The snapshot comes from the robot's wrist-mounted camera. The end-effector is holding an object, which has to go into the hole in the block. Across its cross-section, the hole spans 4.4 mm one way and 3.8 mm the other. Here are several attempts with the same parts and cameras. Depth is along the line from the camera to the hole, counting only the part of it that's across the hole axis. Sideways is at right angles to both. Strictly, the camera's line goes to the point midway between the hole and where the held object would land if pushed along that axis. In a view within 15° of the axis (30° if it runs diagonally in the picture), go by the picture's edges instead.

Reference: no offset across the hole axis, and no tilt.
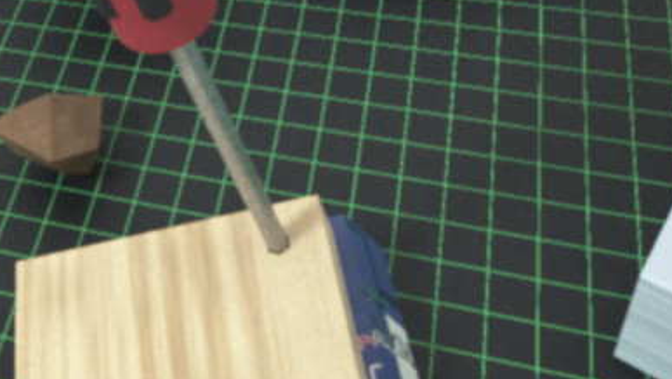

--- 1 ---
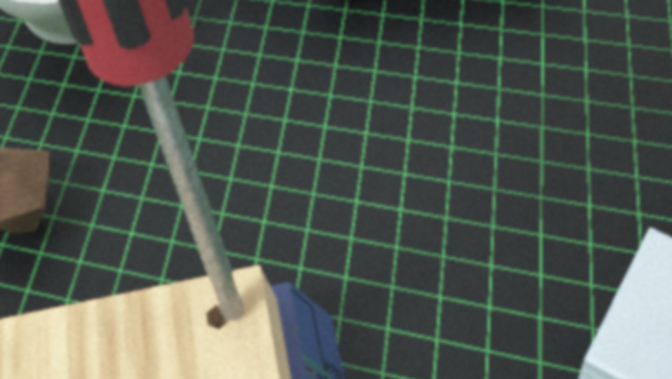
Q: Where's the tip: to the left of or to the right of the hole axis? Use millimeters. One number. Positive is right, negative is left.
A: +3
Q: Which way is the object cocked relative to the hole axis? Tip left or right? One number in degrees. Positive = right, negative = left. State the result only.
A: -6
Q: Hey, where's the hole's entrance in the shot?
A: (217, 316)
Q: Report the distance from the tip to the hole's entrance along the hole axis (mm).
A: 1 mm

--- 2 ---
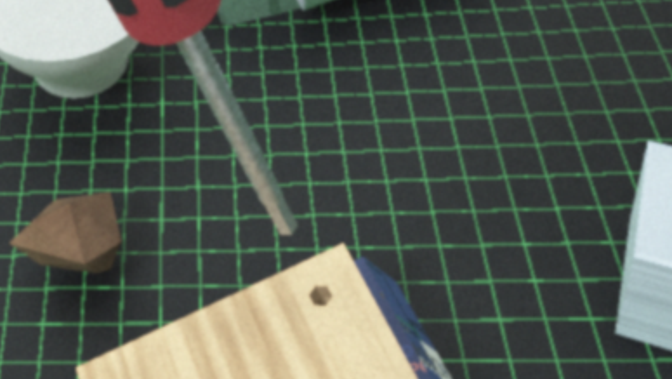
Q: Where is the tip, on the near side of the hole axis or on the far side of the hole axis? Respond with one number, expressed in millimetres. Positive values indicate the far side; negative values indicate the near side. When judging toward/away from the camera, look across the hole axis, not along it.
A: 0
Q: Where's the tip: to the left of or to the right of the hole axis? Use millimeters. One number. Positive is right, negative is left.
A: 0
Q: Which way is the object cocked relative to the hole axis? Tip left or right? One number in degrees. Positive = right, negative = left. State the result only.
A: +1
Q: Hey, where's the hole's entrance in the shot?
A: (320, 295)
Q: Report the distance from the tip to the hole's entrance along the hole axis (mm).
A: 25 mm

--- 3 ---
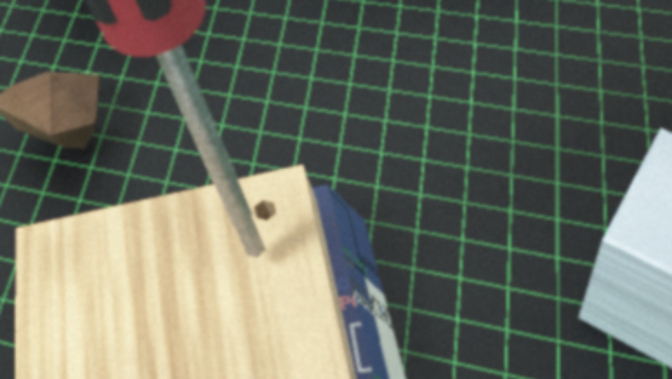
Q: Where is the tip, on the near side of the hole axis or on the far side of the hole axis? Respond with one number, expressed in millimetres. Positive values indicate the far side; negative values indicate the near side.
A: -9
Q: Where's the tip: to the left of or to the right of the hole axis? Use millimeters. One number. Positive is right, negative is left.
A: -4
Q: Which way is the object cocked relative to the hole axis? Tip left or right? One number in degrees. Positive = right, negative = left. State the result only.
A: -1
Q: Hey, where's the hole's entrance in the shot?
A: (264, 210)
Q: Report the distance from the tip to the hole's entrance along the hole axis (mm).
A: 5 mm

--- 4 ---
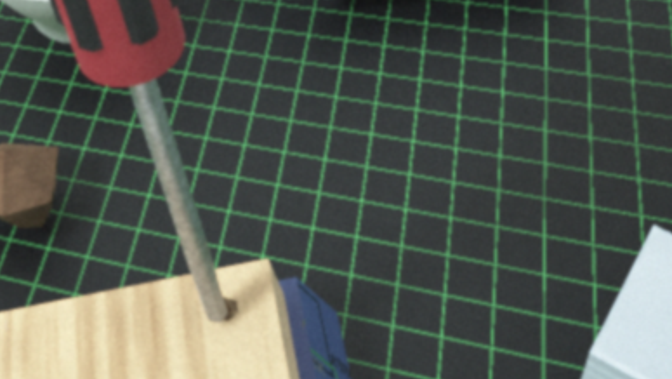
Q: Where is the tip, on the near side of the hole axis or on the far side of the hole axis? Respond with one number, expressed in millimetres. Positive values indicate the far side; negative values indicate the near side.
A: -1
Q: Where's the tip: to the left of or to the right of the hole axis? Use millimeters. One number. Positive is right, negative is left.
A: -2
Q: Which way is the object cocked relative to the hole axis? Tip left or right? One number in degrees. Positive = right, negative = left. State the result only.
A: -6
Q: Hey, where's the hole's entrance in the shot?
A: (226, 308)
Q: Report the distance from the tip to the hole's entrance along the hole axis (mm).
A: 2 mm

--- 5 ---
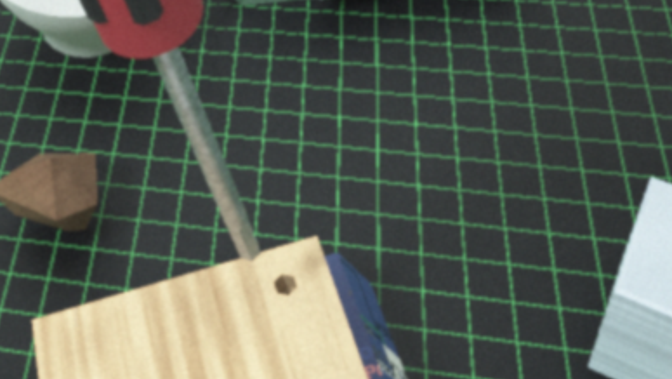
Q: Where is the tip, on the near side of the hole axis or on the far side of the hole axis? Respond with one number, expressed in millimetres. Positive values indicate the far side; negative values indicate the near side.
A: -2
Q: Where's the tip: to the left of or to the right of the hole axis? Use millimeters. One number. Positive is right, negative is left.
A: -4
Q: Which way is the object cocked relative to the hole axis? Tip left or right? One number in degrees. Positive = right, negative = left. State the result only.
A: 0
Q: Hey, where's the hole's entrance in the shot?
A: (285, 284)
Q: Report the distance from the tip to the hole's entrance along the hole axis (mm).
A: 17 mm

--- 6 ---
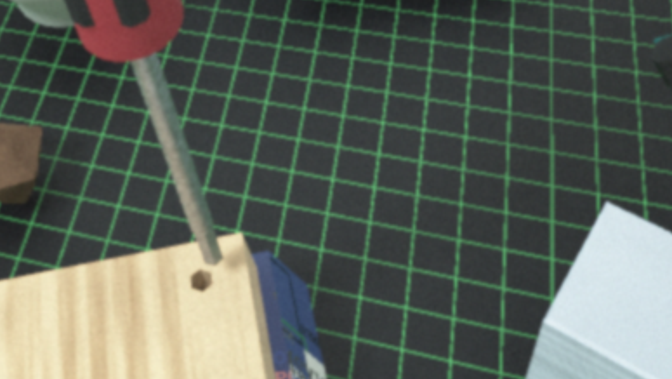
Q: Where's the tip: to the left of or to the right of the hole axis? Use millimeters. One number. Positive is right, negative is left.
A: +4
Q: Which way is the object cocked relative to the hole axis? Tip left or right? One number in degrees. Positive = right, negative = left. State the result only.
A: -4
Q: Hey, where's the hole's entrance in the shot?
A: (201, 280)
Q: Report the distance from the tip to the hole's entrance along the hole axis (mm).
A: 5 mm

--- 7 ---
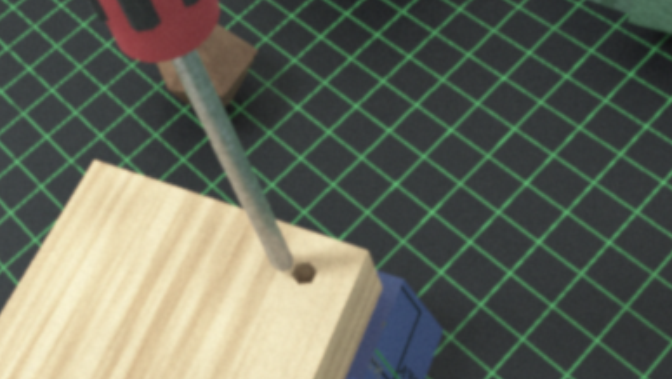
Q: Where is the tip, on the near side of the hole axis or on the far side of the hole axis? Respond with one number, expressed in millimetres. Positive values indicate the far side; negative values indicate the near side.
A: +2
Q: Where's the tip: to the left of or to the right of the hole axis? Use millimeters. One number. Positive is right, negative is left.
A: -2
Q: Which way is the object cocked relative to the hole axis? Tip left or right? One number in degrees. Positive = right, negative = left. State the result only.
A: 0
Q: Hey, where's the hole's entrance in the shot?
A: (304, 273)
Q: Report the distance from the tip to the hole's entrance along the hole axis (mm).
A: 2 mm
